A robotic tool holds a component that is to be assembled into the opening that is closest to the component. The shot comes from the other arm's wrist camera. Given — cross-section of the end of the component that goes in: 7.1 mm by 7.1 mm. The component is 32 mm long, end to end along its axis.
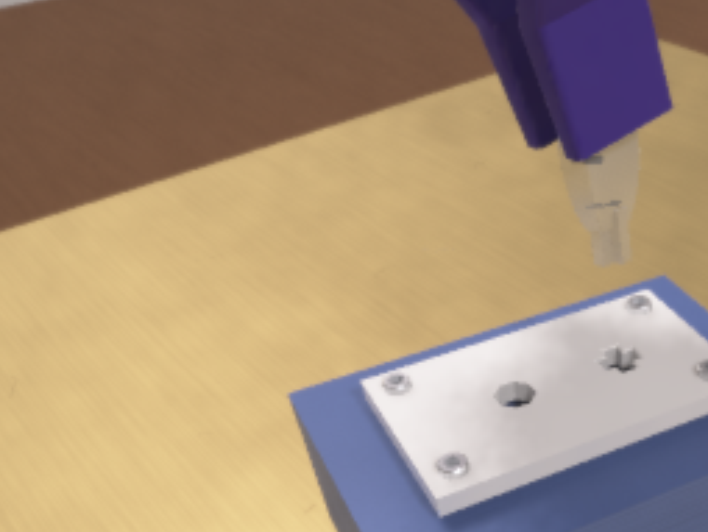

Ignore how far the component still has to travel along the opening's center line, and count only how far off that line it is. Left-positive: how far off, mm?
1.1 mm
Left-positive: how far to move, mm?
-1.1 mm
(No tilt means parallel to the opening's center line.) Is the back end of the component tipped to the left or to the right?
left
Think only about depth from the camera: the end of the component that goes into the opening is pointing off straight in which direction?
Toward the camera
